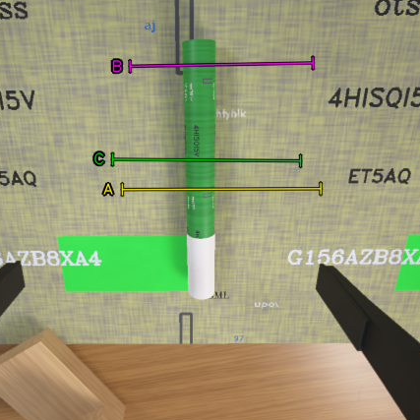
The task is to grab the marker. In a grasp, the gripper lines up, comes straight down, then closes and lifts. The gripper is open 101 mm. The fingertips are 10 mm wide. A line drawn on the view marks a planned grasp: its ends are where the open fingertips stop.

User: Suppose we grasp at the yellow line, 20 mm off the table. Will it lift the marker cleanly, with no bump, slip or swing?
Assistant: No
